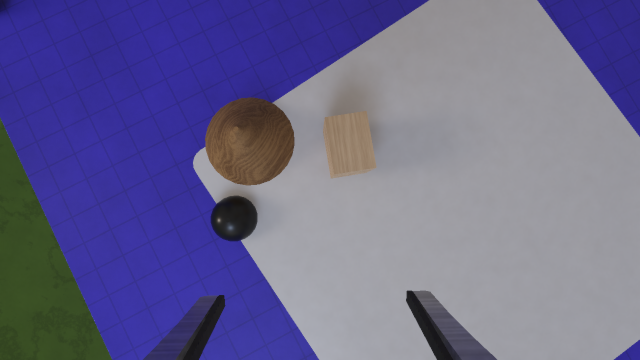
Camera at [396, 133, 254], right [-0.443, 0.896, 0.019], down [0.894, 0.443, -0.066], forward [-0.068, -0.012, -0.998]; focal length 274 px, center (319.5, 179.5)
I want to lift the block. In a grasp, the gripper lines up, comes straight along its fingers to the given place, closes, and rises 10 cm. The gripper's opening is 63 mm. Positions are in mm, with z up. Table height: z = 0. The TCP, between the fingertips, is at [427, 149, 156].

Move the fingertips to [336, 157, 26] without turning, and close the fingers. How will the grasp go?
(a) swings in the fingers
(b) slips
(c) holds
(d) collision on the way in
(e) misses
d
